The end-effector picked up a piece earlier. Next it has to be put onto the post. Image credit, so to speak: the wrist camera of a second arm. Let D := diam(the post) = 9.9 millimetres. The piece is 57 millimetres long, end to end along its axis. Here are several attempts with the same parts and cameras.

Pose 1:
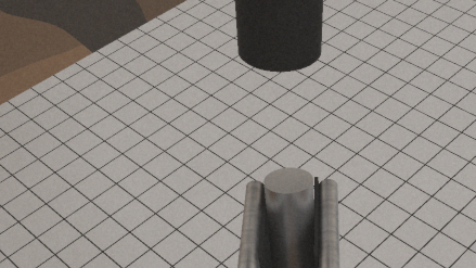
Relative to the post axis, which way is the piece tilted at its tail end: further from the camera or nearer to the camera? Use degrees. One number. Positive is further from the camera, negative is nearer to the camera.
-6.5
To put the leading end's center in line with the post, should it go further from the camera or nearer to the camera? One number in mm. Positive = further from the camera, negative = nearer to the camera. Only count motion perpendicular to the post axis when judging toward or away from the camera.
-2

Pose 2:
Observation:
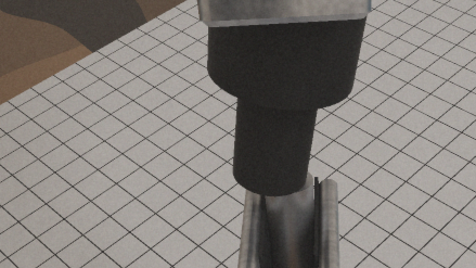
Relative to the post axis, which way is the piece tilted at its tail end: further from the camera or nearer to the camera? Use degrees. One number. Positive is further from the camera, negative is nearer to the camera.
-4.1
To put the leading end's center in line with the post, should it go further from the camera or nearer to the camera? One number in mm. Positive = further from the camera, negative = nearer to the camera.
0

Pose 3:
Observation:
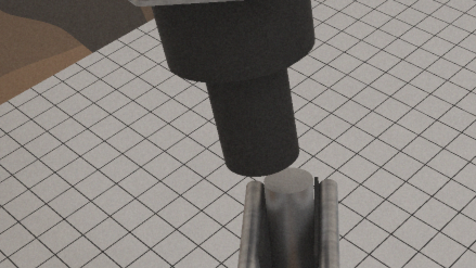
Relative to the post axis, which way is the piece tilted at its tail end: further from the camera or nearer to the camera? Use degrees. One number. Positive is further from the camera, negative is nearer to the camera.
-1.9

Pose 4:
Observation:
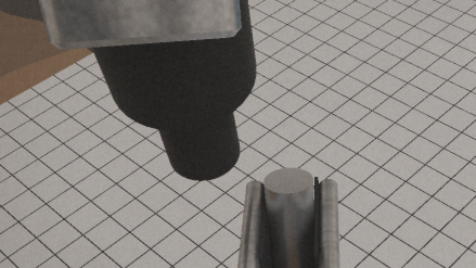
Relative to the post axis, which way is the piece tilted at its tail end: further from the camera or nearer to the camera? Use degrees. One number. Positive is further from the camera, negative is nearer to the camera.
-22.3
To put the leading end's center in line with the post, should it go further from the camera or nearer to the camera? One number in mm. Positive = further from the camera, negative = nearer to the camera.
-8

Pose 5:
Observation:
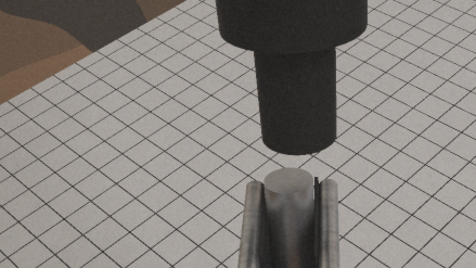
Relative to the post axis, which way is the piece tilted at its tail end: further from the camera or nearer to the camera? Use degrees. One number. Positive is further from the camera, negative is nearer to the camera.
-0.7
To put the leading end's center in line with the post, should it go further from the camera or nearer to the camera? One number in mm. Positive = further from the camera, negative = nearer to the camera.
-3

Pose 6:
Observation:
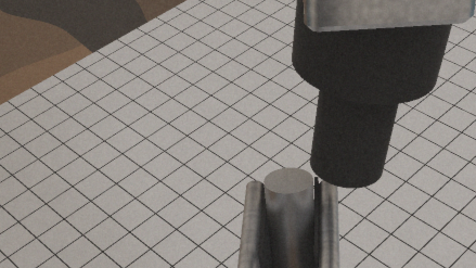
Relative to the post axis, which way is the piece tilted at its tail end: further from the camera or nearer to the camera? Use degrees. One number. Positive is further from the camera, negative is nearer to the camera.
-5.8
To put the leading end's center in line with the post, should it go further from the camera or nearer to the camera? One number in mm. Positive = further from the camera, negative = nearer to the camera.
-1

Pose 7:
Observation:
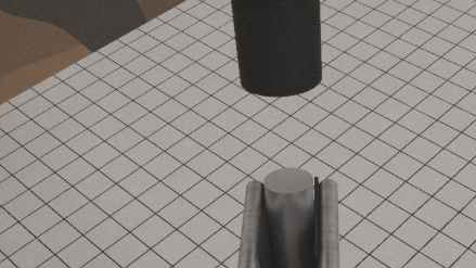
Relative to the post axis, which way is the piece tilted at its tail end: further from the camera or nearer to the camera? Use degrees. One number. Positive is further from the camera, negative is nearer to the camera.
0.0
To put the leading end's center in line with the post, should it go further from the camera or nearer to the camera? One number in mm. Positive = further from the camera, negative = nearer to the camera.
0

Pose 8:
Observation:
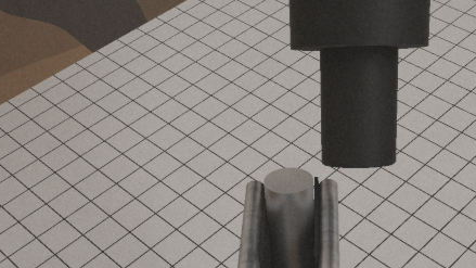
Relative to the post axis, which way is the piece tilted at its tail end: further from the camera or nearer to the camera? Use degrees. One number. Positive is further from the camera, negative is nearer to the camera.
22.3
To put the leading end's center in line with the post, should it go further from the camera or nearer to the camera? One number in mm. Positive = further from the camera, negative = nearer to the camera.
-1
